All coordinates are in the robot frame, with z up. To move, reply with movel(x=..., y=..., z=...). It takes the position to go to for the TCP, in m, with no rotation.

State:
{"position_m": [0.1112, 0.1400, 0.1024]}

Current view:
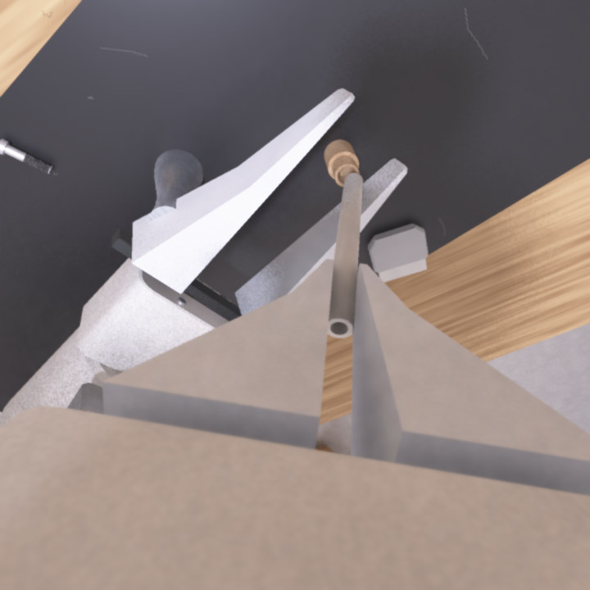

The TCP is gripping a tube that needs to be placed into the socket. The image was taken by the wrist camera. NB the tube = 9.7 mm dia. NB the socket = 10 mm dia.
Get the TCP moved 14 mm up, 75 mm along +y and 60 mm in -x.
movel(x=0.0512, y=0.2150, z=0.1164)
